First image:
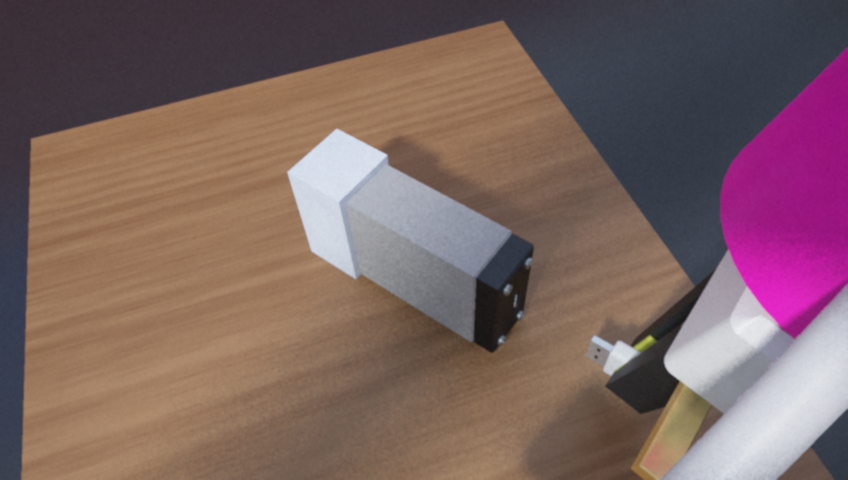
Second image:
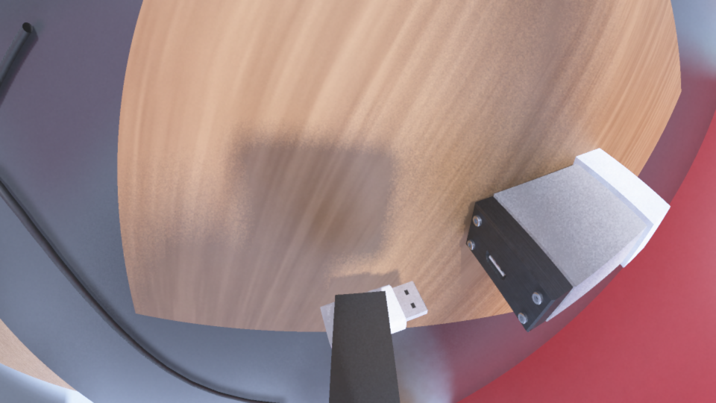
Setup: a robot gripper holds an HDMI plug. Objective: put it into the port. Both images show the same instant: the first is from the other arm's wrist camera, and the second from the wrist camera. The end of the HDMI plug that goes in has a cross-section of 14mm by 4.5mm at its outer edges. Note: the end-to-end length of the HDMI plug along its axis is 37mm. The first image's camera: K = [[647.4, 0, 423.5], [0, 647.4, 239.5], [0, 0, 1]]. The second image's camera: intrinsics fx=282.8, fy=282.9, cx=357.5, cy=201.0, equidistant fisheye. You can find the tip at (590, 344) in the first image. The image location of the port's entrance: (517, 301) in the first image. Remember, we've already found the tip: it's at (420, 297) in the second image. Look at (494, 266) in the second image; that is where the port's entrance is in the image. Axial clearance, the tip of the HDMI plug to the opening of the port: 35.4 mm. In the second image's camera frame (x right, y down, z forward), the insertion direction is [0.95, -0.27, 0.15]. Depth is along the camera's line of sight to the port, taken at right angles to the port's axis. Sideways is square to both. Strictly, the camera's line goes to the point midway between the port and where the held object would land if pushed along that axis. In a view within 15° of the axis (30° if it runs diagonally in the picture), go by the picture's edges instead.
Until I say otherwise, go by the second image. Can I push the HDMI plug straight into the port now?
Yes. It's lined up and straight, so push it straight in.
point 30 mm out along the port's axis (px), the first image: (579, 336)
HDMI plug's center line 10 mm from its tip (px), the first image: (612, 356)
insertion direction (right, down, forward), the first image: [-0.80, -0.46, 0.38]
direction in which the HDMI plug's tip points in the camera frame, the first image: [-0.81, -0.46, 0.38]
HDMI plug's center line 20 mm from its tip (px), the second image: (370, 315)
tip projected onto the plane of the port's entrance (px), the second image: (495, 266)
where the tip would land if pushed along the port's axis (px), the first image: (516, 301)
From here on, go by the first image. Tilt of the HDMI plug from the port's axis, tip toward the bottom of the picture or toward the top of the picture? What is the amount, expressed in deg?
0.3° down
